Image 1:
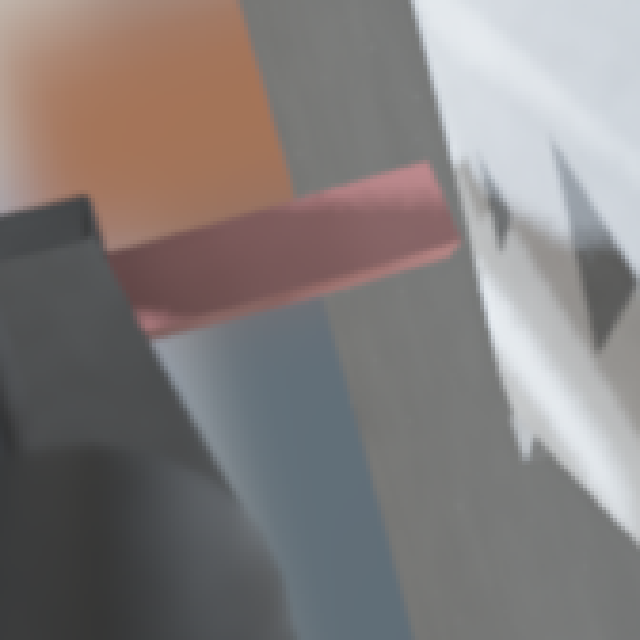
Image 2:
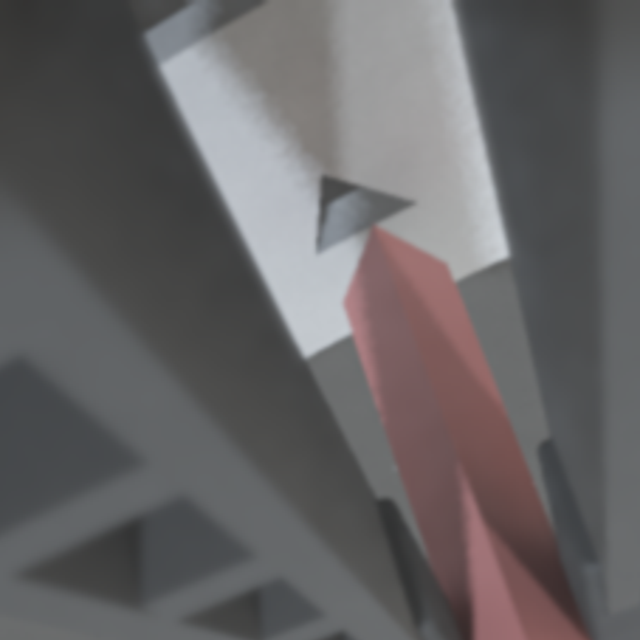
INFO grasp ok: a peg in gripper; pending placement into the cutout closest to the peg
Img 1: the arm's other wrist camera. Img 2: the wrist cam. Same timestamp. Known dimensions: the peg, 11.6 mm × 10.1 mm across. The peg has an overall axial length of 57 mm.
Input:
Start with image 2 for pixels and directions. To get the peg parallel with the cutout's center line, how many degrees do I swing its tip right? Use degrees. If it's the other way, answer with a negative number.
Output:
1
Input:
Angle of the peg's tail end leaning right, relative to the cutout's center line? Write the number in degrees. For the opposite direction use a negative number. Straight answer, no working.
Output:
1
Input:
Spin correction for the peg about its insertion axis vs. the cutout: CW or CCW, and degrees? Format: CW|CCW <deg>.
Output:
CCW 12
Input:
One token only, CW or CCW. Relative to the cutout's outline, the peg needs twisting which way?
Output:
CCW
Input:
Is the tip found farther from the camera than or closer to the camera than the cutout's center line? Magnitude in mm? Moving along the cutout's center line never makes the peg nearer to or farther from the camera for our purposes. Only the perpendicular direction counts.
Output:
4.5 mm farther
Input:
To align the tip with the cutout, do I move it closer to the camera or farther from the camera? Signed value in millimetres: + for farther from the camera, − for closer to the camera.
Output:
-4.5
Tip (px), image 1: (446, 219)
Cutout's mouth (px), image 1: (496, 206)
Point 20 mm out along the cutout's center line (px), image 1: (313, 257)
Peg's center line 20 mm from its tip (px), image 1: (268, 271)
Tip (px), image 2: (387, 263)
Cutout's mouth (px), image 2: (351, 211)
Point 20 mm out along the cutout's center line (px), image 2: (398, 357)
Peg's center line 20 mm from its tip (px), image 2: (442, 413)
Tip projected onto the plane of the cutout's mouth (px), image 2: (377, 232)
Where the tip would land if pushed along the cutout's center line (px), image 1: (487, 207)
